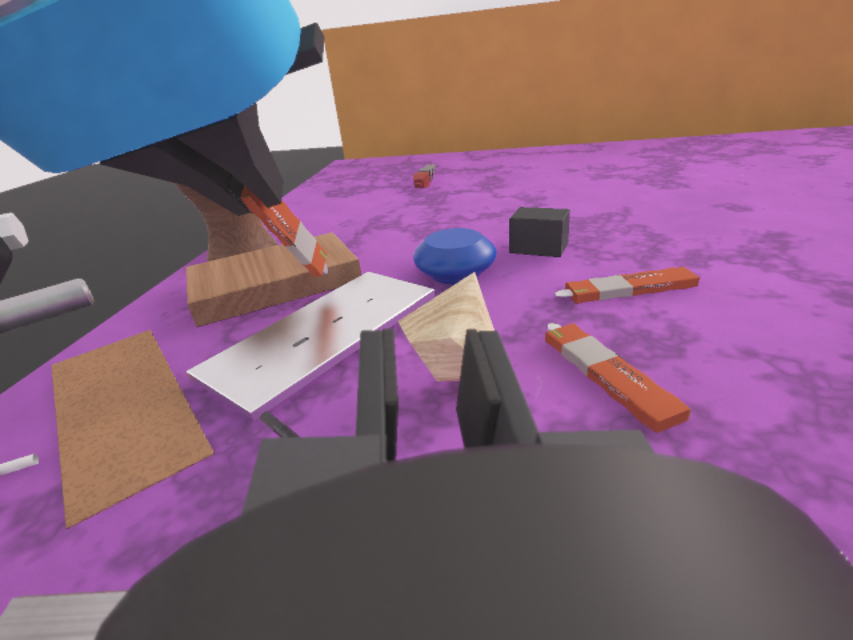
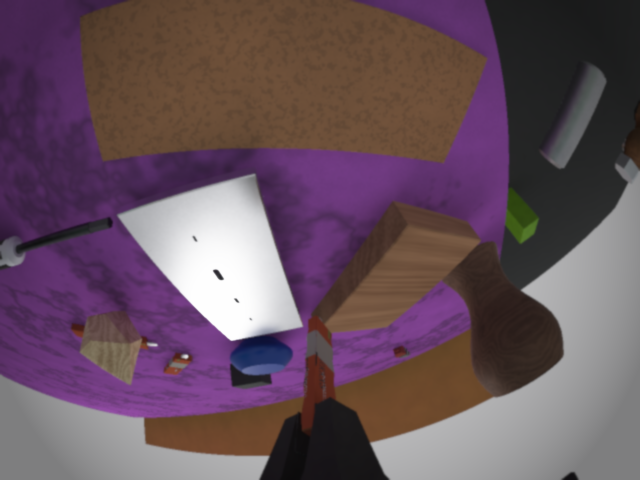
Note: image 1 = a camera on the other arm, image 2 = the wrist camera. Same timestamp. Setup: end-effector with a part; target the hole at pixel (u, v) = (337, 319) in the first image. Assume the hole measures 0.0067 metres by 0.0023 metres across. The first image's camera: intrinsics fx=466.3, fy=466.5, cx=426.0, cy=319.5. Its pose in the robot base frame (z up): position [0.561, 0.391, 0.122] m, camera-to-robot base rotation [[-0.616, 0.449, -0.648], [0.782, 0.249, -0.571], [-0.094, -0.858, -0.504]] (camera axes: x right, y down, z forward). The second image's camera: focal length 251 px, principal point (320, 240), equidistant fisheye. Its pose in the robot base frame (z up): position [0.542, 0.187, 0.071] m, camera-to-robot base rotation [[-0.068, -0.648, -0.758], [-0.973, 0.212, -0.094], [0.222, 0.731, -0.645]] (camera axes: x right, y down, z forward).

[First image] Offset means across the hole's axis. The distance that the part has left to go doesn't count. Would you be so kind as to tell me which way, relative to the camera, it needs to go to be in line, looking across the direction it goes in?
Toward the camera

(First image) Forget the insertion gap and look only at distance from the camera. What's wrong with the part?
Too far from the camera.

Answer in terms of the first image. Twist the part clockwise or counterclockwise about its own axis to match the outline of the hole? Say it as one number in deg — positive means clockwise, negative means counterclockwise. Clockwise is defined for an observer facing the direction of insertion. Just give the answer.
25

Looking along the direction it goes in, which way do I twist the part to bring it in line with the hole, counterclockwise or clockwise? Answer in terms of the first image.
Twist it 25° clockwise.

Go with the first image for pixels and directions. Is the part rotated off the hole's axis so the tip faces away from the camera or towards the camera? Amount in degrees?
28° away

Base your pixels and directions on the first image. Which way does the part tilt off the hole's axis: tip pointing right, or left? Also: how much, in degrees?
20° right

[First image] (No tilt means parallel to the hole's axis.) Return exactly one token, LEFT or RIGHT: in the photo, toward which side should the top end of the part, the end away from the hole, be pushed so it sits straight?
RIGHT

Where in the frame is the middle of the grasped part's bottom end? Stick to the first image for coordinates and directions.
(326, 272)

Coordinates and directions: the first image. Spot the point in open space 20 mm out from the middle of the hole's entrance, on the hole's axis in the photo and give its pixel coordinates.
(329, 284)

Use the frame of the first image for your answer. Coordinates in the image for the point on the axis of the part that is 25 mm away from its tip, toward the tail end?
(305, 247)

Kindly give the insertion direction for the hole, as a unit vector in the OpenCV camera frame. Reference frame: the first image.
[0.09, 0.86, 0.50]

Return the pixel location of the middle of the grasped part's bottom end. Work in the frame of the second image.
(320, 318)

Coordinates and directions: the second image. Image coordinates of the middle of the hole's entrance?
(236, 300)

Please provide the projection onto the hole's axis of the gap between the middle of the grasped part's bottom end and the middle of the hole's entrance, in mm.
6

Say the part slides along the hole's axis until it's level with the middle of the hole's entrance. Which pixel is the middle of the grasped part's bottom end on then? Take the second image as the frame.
(317, 309)

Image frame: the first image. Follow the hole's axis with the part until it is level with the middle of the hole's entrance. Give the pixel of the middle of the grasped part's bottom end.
(329, 281)
